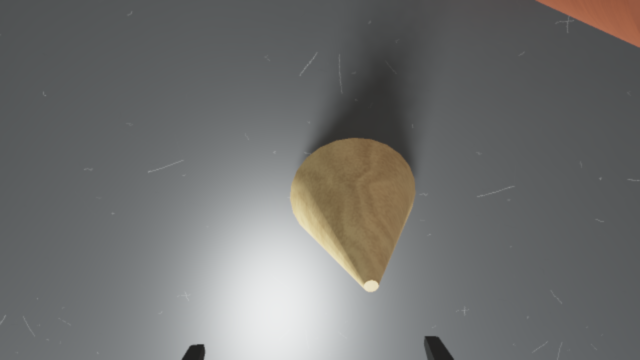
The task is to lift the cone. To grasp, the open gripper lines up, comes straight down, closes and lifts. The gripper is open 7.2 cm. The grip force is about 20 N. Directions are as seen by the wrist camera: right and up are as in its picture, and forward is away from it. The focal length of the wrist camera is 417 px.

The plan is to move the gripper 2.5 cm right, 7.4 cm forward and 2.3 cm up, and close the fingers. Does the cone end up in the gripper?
No.

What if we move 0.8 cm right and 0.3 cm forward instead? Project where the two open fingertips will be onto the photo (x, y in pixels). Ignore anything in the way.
(231, 344) and (446, 336)

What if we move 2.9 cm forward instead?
(225, 317) and (405, 311)

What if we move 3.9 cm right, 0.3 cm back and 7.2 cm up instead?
(325, 124) and (547, 119)

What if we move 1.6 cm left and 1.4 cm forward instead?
(171, 331) and (372, 324)
